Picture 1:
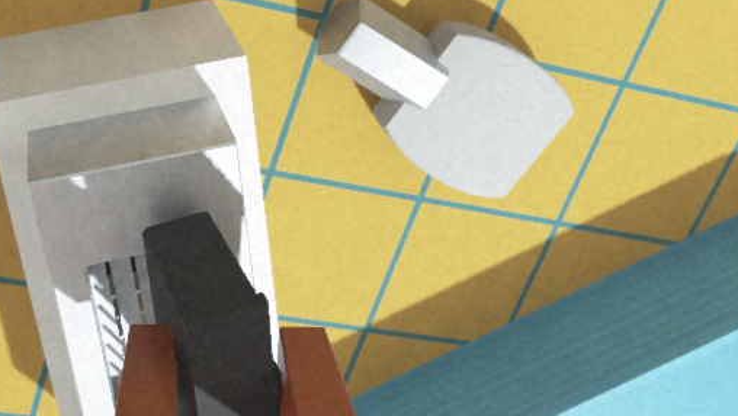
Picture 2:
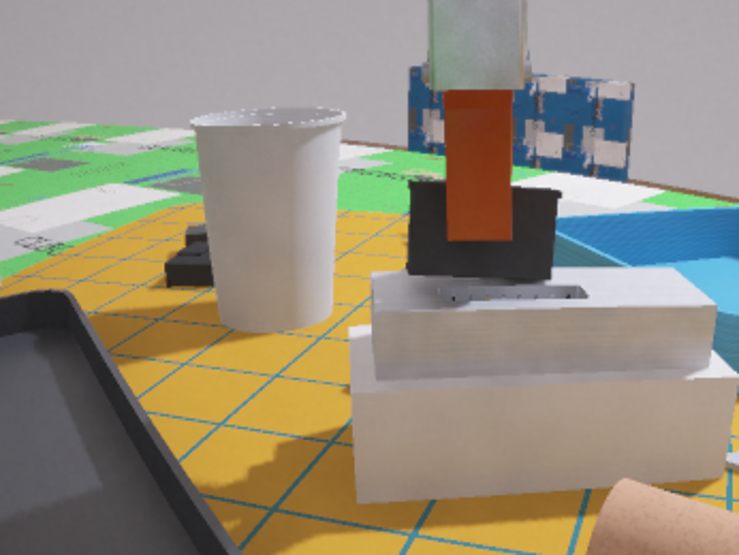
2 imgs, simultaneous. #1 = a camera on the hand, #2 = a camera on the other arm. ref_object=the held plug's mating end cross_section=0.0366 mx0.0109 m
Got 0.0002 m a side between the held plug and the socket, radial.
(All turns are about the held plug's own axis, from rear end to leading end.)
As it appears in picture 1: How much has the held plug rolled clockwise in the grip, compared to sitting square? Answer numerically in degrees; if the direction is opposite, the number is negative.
-7
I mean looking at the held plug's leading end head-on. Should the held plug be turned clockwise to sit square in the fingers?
no
